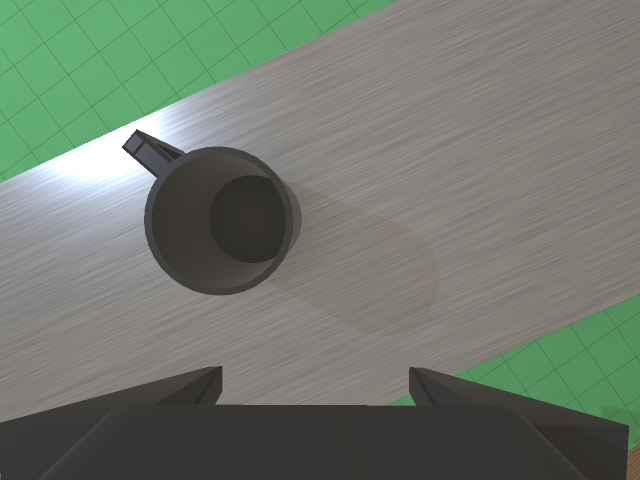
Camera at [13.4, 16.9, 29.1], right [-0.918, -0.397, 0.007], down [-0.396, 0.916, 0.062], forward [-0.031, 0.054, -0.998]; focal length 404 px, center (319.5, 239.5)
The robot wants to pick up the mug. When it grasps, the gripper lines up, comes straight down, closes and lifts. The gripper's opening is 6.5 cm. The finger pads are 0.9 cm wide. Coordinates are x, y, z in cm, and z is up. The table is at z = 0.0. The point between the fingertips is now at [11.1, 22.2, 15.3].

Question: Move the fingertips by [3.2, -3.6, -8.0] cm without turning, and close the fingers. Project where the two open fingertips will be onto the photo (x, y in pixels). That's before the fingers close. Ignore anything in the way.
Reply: [226, 235] and [347, 236]

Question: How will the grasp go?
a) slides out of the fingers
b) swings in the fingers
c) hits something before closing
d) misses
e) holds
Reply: e
